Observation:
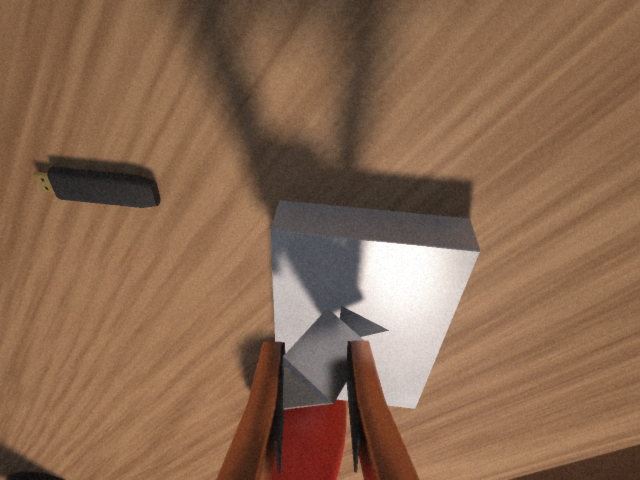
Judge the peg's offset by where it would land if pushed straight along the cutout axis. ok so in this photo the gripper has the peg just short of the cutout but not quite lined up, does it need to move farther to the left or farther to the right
farther to the right
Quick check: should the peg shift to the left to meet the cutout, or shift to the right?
It should shift to the right.
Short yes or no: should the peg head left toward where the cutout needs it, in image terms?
No
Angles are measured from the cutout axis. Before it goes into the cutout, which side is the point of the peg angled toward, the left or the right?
It's angled toward the right.
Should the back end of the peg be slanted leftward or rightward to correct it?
It should be slanted rightward.
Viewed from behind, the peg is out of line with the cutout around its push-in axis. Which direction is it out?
Counterclockwise
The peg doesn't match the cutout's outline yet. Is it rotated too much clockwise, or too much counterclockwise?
It's rotated too much counterclockwise.
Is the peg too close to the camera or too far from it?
Too close
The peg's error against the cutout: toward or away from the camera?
Toward
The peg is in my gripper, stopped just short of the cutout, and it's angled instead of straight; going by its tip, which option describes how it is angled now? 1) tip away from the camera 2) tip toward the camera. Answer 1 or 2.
1
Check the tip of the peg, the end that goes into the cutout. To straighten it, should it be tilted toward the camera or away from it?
Toward the camera
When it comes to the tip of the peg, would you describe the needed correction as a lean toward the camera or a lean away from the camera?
Toward
